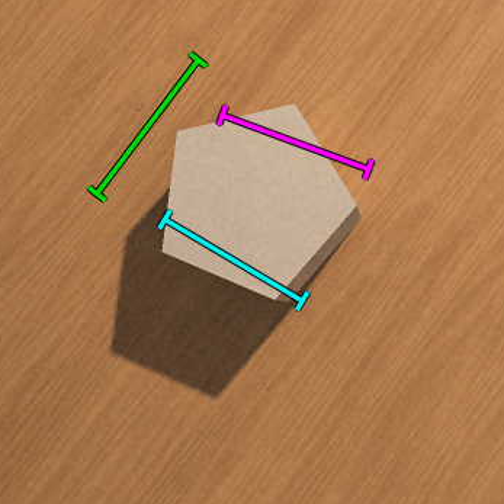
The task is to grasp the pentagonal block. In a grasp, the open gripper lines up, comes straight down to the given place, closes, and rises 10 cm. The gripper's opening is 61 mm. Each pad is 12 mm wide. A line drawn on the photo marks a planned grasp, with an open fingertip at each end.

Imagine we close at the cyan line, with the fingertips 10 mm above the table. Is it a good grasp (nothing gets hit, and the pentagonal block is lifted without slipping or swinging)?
Yes
